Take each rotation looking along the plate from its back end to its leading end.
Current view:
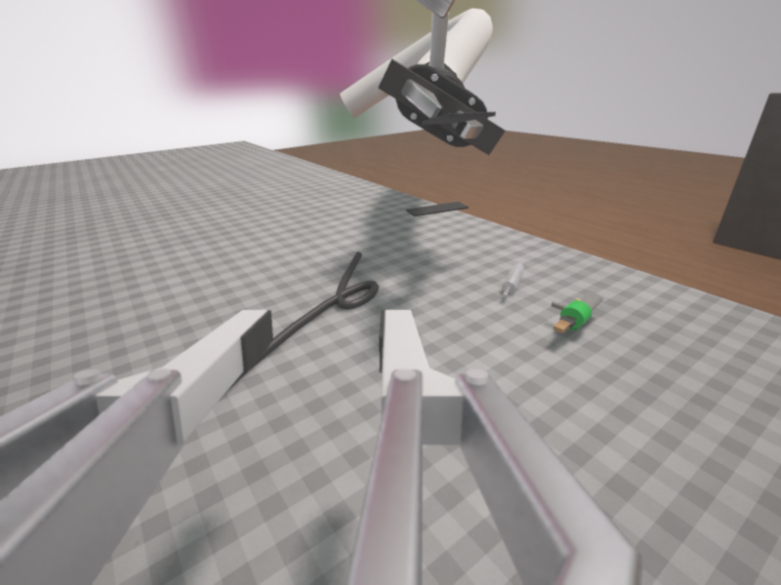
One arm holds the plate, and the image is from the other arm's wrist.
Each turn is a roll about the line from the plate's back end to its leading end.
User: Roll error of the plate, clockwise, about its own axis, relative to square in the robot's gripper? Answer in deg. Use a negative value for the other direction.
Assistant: 31
